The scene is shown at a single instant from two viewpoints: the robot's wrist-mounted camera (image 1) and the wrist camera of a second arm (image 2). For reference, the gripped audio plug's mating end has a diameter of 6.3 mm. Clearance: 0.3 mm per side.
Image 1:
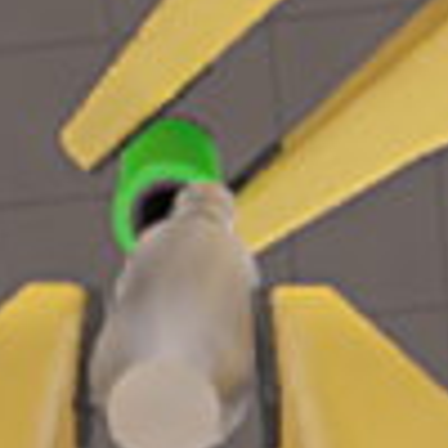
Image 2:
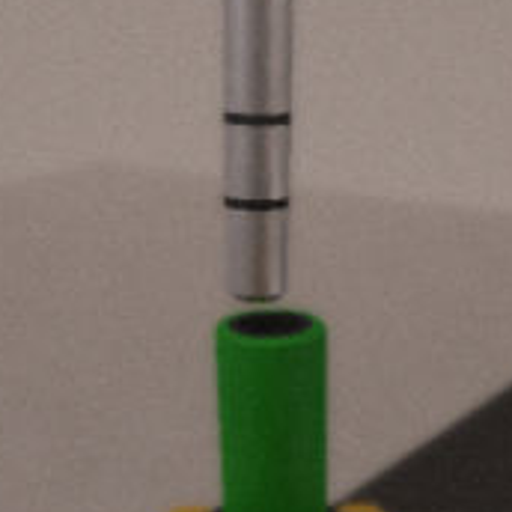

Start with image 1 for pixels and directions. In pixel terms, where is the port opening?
(169, 218)

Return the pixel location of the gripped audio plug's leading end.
(206, 208)

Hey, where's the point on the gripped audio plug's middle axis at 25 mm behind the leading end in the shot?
(193, 267)

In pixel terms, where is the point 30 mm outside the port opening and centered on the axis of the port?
(167, 287)

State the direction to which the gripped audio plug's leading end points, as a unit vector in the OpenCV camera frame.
[0.05, -0.27, 0.96]

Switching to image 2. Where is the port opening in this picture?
(270, 323)

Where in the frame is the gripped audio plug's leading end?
(256, 298)

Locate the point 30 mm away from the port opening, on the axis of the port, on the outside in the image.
(262, 7)

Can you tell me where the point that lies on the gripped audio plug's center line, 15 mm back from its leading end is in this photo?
(257, 139)

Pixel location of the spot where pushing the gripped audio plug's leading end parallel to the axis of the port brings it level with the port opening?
(257, 336)

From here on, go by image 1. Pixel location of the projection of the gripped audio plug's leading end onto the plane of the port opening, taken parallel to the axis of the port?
(205, 200)

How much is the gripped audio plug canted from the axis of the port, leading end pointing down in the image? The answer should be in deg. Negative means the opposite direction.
-1

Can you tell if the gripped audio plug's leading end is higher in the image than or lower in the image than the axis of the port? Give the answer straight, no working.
higher

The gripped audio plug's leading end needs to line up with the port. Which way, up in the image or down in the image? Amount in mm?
1.9 mm down

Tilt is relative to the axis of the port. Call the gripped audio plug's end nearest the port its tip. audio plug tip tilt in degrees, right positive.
3

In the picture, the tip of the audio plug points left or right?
right

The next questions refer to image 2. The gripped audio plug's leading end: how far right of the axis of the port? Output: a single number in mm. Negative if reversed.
-1.3
